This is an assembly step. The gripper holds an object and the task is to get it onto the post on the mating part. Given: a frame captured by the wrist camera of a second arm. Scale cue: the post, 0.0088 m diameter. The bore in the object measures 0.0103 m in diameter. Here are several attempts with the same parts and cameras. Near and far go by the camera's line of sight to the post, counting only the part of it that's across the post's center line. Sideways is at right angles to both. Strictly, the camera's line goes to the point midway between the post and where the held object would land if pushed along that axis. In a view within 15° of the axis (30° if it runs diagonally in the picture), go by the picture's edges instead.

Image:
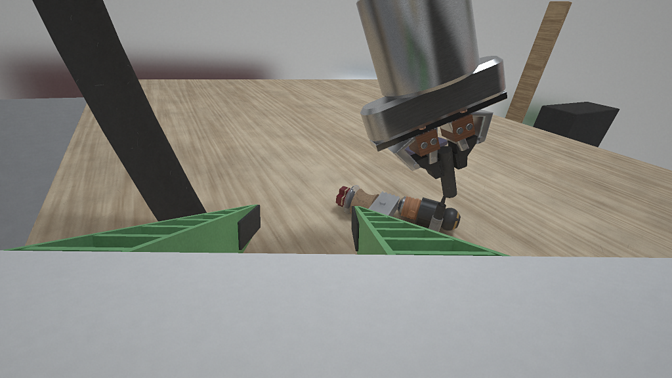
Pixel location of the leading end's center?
(450, 193)
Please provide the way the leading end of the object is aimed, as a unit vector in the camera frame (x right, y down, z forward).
[0.31, 0.78, 0.55]

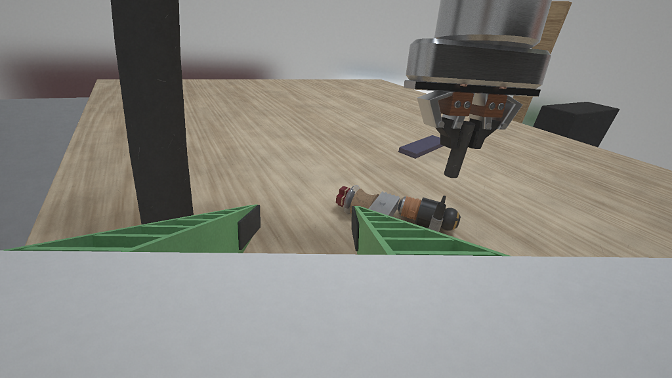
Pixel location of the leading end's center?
(450, 175)
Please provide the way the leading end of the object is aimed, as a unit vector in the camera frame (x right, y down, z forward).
[-0.09, 0.87, 0.49]

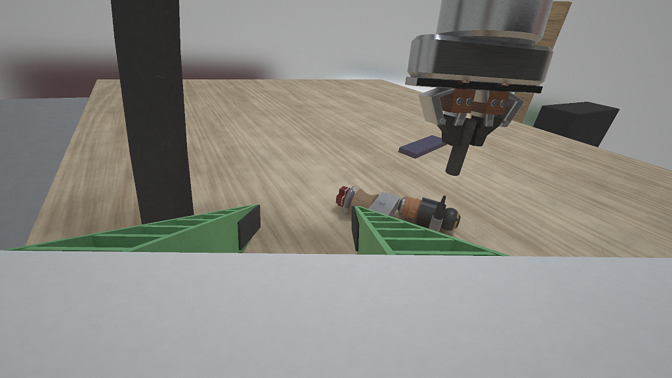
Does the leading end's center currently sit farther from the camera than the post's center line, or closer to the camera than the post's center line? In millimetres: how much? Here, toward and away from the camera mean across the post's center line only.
0 mm
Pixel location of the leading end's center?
(452, 172)
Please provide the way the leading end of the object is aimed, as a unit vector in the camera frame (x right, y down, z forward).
[-0.09, 0.86, 0.49]

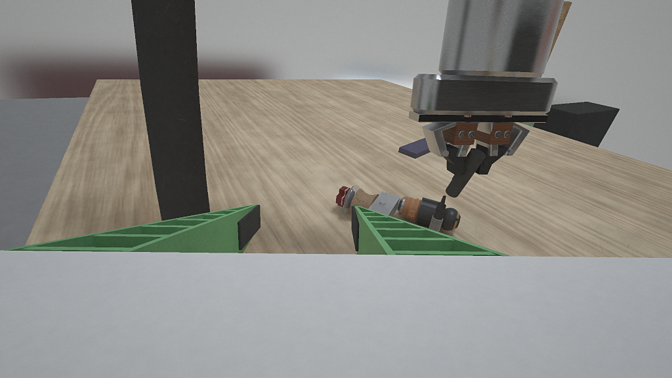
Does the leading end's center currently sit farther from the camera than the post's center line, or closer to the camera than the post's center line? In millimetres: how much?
Farther, 3 mm
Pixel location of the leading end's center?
(451, 192)
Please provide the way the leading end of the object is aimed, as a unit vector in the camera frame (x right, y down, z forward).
[-0.16, 0.67, 0.73]

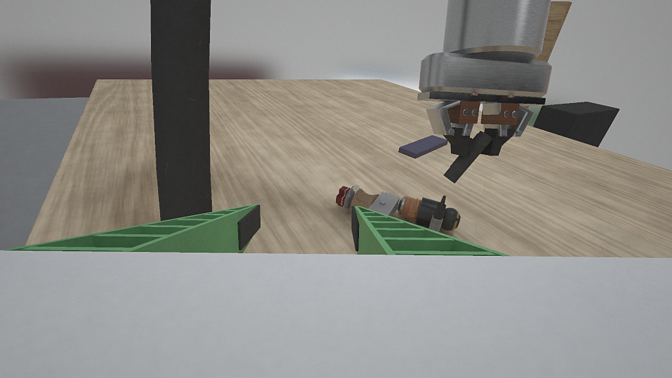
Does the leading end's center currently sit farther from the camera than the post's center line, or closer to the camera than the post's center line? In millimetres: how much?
Closer, 2 mm
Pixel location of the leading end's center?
(448, 179)
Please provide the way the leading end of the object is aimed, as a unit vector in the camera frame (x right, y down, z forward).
[-0.57, 0.78, 0.25]

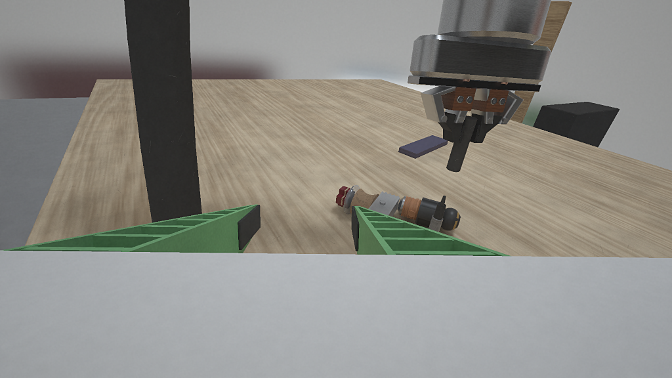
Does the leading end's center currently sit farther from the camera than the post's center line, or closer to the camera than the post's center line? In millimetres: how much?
Farther, 9 mm
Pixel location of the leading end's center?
(453, 169)
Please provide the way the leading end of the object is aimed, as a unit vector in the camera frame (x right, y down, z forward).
[-0.09, 0.86, 0.49]

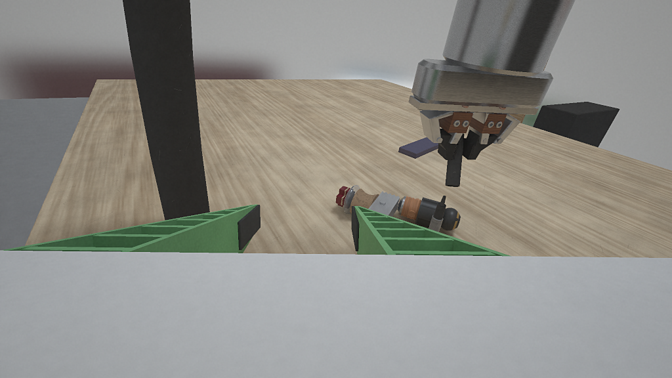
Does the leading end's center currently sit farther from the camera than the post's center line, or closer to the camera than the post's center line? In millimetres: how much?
Closer, 1 mm
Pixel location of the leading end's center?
(452, 186)
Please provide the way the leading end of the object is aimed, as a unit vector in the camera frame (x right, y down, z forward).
[-0.12, 0.99, -0.08]

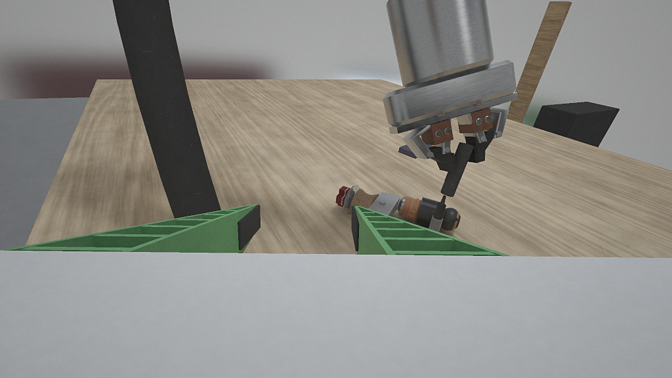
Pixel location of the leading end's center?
(447, 194)
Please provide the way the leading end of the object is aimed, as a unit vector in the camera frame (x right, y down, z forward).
[-0.22, 0.91, 0.36]
